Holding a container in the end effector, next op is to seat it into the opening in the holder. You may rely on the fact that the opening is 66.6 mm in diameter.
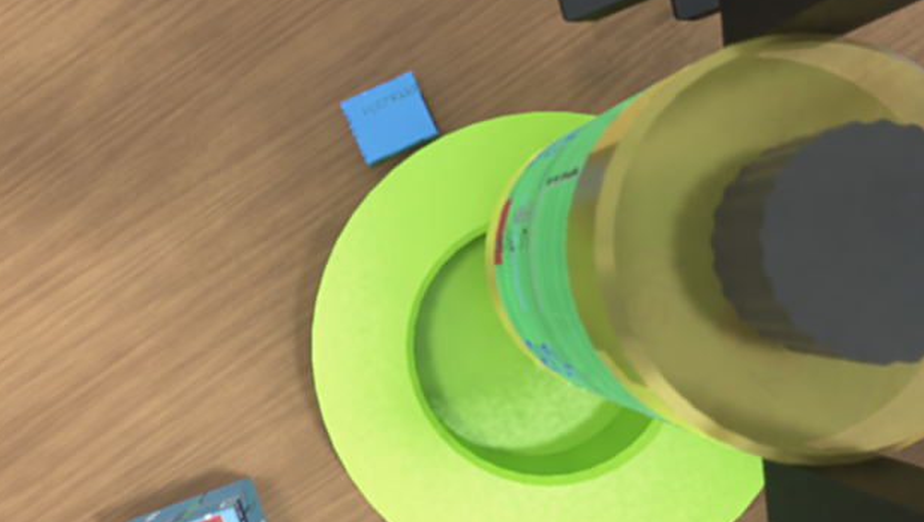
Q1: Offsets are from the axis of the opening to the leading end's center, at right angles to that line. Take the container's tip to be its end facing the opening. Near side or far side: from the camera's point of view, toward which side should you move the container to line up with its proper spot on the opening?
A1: Near side
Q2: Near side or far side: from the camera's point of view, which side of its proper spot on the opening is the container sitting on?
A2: Far side
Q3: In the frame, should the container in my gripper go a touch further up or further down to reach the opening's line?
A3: down
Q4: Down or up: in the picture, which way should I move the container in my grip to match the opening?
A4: down
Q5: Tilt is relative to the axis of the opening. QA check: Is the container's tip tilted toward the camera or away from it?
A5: The tip is tilted 4° toward the camera.
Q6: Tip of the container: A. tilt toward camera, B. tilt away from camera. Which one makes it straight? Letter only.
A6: B
